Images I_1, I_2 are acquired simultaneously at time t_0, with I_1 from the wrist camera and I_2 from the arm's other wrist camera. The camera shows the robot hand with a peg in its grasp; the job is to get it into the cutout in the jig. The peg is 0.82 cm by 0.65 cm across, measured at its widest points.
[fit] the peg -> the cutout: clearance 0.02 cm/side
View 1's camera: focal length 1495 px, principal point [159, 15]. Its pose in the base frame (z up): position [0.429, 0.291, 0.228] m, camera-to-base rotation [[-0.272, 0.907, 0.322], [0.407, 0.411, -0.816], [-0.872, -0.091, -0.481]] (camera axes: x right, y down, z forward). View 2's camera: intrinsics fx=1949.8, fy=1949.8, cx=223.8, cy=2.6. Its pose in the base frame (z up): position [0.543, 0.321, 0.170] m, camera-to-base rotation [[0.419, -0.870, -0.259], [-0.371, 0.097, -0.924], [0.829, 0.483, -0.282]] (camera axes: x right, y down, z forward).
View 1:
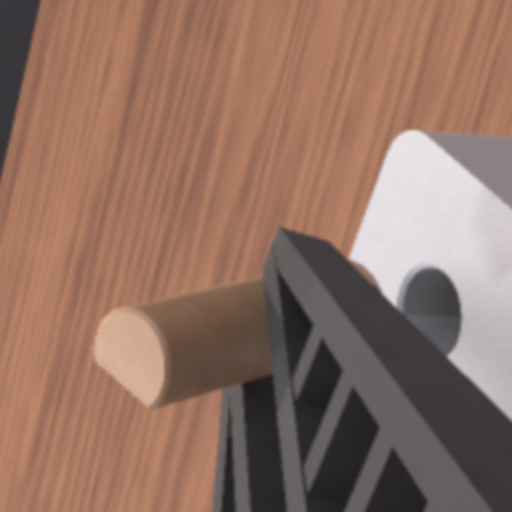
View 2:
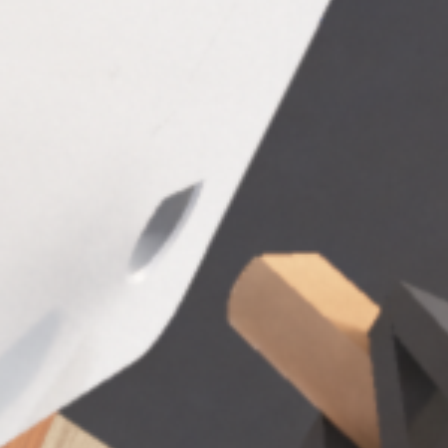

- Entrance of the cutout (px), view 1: [427, 314]
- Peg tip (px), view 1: [349, 303]
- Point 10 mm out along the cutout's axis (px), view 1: [341, 314]
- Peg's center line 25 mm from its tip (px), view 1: [166, 351]
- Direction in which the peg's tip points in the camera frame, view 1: [0.68, -0.01, 0.73]
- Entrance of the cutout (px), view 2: [166, 225]
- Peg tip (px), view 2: [270, 279]
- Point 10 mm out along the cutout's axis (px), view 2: [286, 300]
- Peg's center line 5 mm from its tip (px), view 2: [318, 323]
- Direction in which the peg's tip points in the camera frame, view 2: [-0.64, -0.52, 0.56]
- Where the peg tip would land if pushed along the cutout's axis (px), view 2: [175, 220]
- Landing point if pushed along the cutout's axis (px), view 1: [418, 303]

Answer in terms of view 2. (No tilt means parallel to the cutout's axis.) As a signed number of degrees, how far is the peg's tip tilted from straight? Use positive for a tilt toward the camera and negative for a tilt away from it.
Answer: -16.9°

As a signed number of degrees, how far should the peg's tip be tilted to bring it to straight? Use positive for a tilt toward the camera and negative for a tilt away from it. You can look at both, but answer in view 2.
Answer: +16.9°

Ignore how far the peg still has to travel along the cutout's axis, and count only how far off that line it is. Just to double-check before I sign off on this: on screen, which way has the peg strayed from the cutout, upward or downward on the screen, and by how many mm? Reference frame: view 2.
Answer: Upward, 0.6 mm

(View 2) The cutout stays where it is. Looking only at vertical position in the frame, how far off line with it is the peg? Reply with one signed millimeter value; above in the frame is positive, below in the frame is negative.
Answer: +0.6 mm

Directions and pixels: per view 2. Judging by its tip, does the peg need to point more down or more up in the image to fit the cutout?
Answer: down

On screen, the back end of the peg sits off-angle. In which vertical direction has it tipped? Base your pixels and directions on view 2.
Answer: Down

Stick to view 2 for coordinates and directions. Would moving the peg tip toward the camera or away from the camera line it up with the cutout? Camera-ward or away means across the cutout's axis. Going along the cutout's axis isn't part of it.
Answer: Toward

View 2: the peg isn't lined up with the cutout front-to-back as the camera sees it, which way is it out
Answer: back, away from the camera

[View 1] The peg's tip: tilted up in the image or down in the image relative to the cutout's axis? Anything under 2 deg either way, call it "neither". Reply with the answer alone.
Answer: Up
